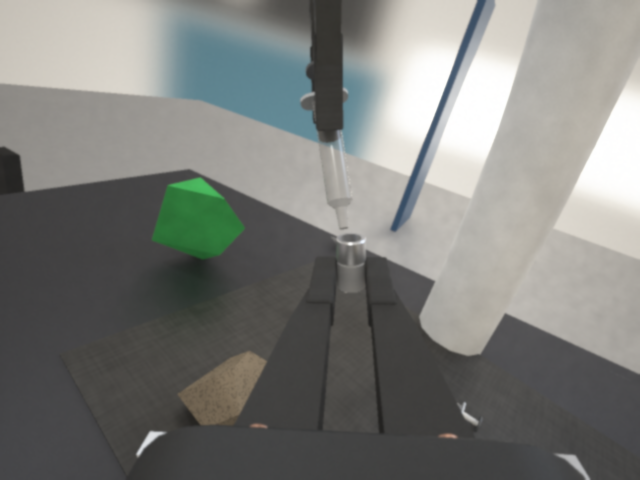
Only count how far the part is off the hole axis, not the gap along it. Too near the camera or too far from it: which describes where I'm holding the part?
Too far from it.
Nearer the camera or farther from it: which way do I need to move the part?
Nearer the camera.
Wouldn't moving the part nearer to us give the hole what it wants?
Yes
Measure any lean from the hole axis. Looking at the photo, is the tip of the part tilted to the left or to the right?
To the right.
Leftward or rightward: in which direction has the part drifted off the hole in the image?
Leftward
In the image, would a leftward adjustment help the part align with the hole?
No
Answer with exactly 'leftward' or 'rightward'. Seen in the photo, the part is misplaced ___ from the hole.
leftward
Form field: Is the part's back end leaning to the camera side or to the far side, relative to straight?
The back end leans 32° to the far side.
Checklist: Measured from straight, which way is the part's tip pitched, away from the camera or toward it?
The tip is pitched 32° toward the camera.
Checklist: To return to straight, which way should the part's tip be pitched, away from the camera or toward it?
The tip should be pitched 32° away from the camera.
